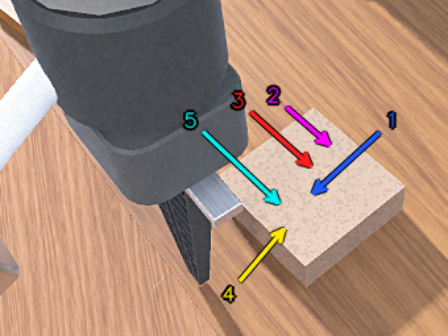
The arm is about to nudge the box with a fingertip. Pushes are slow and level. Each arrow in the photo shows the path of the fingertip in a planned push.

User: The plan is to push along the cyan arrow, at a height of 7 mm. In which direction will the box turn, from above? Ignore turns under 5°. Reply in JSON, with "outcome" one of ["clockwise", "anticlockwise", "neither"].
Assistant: {"outcome": "anticlockwise"}
